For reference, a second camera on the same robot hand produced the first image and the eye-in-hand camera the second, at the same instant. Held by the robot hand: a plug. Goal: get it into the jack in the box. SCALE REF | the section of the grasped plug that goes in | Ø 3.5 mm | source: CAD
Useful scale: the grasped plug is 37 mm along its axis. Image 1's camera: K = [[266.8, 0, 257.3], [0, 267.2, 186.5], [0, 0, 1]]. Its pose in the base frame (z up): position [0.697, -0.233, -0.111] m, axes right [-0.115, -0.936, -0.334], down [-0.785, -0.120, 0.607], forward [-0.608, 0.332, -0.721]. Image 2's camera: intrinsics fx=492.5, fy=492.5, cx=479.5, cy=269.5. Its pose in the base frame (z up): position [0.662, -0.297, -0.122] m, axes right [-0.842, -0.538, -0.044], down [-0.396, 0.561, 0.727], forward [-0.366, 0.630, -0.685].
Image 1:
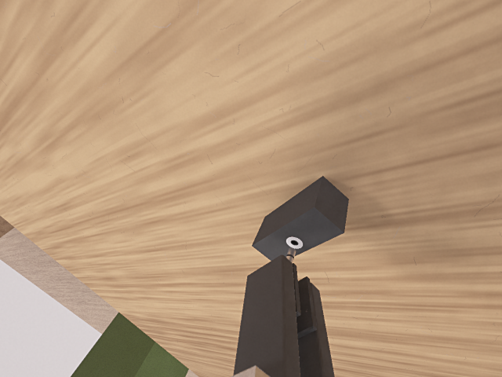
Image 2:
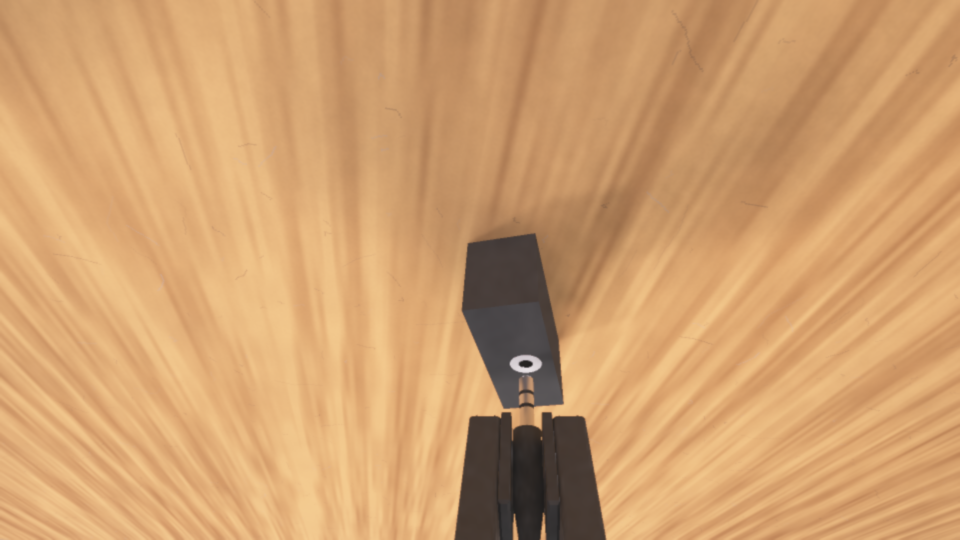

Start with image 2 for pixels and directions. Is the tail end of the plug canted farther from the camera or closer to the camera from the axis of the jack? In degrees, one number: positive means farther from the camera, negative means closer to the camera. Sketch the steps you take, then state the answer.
Tip at (526,377)
30 mm back along its center line: (528,504)
If it were straight, that would be at (528,504)
The difference has a component of 0.0 px closer to the camera
At about 1.65 px/mm, that's 0.0 / 1.65 = 0.0 mm
Its tail end leans asin(0.0 / 30) = 0° that way
=> 0
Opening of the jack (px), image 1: (294,242)
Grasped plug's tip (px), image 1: (292,249)
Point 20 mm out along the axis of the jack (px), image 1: (283,278)
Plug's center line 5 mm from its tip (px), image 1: (289,258)
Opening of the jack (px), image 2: (525,363)
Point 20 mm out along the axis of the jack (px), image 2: (527,439)
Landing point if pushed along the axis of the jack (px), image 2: (525,363)
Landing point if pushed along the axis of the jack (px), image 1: (294,242)
